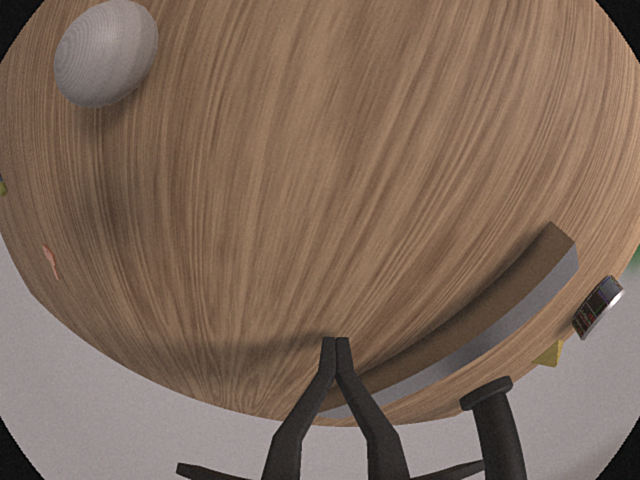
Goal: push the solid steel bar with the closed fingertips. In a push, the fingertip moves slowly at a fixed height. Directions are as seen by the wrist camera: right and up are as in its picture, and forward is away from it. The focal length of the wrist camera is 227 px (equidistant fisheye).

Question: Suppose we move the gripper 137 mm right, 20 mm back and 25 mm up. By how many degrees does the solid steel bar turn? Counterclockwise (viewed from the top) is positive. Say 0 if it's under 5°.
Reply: -19
